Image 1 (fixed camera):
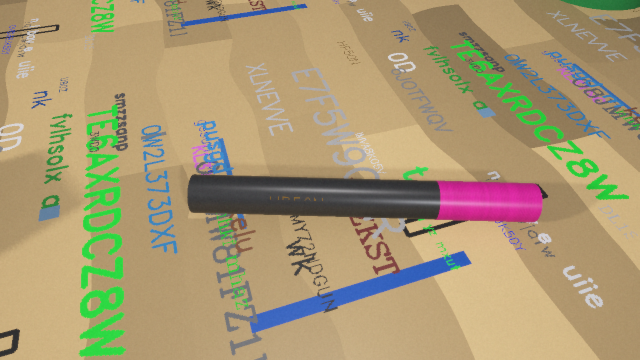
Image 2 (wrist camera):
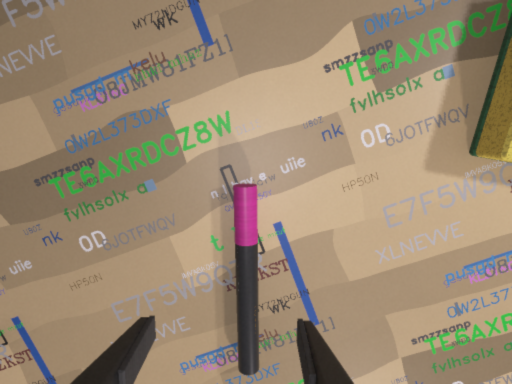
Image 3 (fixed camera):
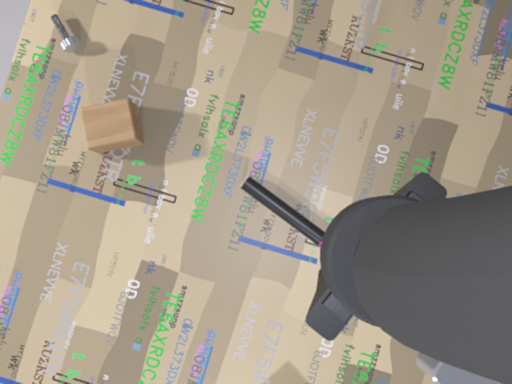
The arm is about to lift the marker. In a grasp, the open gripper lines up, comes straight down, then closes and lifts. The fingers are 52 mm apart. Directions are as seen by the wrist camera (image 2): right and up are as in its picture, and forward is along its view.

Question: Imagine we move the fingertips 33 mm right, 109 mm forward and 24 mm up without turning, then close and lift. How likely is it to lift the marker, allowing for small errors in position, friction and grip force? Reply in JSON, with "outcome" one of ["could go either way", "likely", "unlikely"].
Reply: {"outcome": "unlikely"}

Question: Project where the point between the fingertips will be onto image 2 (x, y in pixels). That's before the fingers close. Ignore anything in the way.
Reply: (287, 229)

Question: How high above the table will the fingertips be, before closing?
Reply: 2 mm
